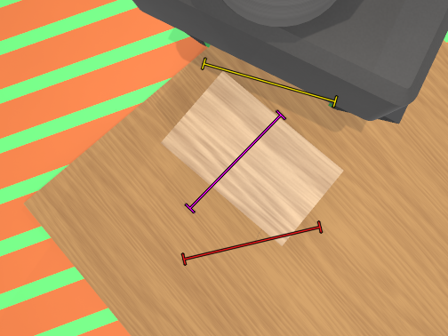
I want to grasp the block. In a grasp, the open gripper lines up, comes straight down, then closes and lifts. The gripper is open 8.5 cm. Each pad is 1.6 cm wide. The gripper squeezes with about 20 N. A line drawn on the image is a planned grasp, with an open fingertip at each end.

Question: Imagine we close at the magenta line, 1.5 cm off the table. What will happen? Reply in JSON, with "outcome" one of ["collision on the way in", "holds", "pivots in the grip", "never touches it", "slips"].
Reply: {"outcome": "holds"}
